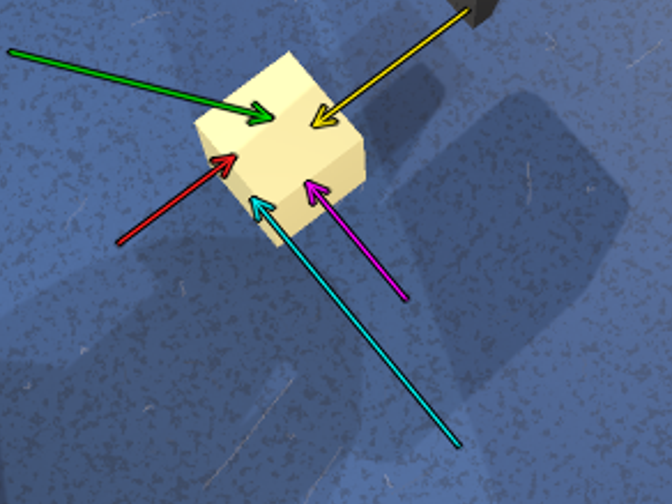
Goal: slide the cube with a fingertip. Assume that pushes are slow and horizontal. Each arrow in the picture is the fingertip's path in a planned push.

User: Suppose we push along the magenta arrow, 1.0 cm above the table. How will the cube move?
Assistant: It slides along with almost no turn.
